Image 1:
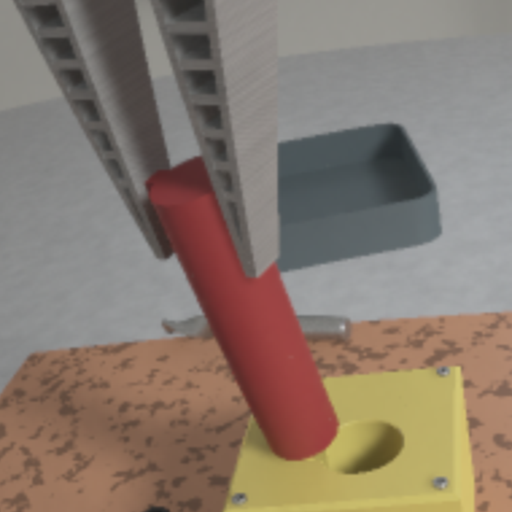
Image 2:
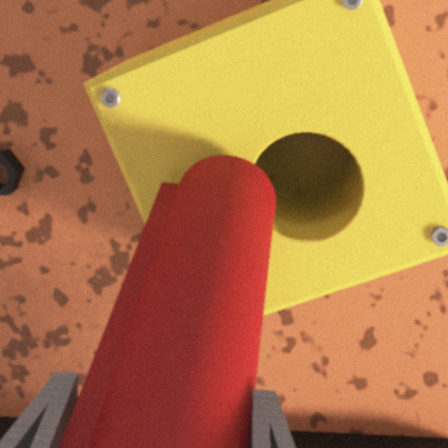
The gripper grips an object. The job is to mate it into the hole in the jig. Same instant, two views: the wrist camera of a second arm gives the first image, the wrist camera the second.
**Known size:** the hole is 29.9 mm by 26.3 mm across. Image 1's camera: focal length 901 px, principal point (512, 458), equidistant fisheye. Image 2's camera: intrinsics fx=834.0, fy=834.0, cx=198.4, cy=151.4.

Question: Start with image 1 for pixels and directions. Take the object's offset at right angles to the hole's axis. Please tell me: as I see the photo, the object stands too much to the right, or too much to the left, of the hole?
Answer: Too much to the left

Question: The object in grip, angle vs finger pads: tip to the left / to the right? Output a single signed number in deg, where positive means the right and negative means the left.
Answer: 3.3

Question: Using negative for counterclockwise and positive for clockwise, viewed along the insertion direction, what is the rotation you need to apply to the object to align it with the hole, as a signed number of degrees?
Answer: -26.7°

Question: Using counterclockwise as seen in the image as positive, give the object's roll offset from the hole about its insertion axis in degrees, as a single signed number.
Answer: -26.7

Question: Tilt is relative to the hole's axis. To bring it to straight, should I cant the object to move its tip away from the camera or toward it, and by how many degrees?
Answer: Tip toward the camera, 9.5°

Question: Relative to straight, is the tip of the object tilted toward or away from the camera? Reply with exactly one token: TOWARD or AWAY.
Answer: AWAY

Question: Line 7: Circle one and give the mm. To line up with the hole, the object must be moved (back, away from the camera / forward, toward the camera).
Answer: Forward, toward the camera, 9 mm

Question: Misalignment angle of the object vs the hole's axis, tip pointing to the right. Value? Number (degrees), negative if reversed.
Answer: 7.3

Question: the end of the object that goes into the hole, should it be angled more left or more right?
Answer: left
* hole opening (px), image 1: (360, 445)
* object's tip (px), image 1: (303, 432)
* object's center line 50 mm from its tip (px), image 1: (248, 310)
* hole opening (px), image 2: (305, 187)
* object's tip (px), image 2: (226, 199)
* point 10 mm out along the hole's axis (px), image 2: (305, 199)
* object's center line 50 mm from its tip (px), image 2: (196, 331)
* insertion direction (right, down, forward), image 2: [0.13, -0.22, 0.97]
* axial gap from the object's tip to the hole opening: 4 mm
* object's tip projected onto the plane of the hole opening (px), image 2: (227, 195)
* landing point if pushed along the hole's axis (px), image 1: (305, 441)

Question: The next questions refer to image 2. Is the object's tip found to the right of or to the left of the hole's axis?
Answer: left

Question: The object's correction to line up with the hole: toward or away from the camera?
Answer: Toward

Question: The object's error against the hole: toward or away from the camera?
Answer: Away
